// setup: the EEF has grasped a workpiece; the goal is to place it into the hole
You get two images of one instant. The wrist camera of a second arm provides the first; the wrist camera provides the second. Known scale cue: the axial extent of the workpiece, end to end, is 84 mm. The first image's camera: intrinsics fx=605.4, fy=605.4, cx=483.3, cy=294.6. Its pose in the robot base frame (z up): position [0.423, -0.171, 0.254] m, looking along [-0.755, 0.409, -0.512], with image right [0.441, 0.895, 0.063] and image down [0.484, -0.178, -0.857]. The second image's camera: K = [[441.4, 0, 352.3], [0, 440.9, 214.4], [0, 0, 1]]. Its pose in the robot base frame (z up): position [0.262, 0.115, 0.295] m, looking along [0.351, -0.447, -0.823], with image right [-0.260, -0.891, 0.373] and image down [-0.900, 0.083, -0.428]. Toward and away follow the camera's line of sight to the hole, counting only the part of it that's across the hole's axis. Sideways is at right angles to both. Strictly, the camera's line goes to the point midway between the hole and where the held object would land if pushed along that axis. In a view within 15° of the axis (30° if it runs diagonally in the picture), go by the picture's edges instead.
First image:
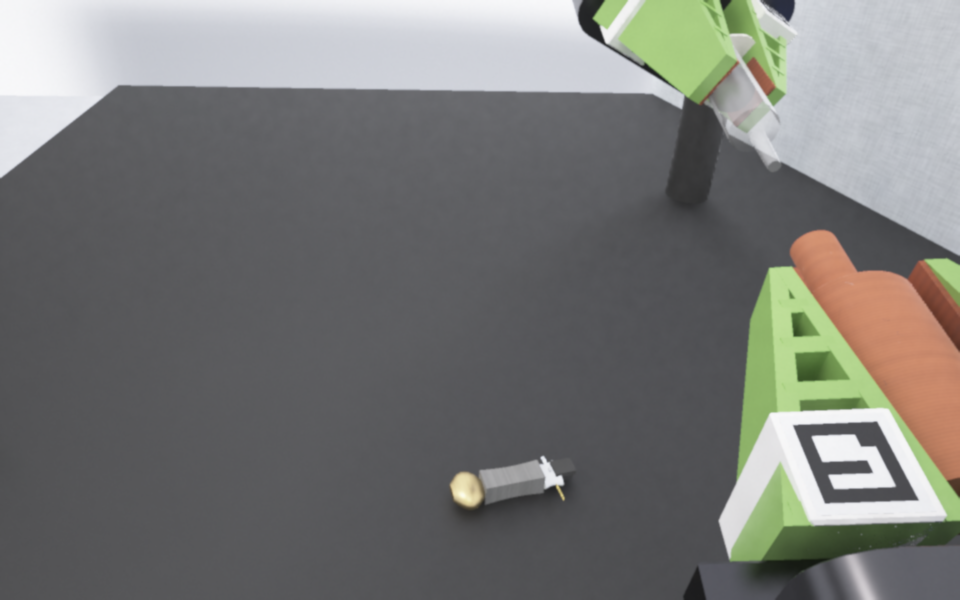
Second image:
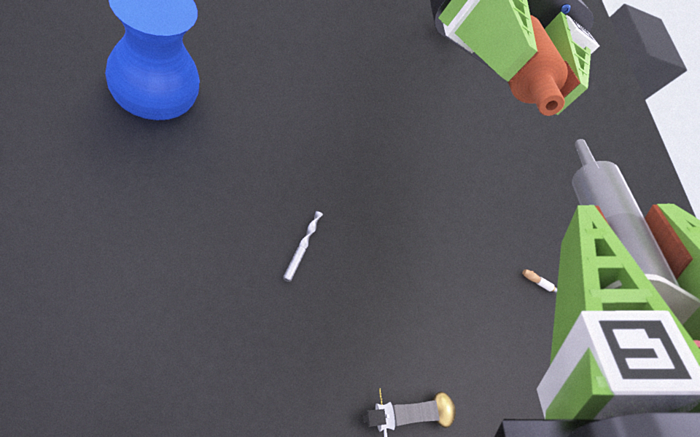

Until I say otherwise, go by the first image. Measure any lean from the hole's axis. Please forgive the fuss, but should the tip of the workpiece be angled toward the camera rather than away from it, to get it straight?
No
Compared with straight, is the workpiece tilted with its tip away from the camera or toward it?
It's tilted with its tip toward the camera.
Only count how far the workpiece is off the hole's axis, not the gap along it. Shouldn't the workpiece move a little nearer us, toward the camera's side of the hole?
No
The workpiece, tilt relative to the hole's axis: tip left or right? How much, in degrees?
left, 1°
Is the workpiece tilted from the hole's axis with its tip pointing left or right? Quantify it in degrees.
left, 1°
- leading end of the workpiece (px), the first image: (774, 166)
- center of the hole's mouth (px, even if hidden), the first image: (812, 245)
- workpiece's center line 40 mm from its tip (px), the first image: (735, 96)
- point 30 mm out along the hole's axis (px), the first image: (769, 172)
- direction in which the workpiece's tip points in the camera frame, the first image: [-0.04, 0.70, -0.72]
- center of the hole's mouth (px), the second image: (551, 105)
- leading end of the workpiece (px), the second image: (579, 142)
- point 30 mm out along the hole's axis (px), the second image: (574, 150)
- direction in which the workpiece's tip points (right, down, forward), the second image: [0.09, -0.71, 0.70]
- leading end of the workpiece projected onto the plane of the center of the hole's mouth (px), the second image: (557, 100)
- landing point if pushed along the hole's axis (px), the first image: (816, 236)
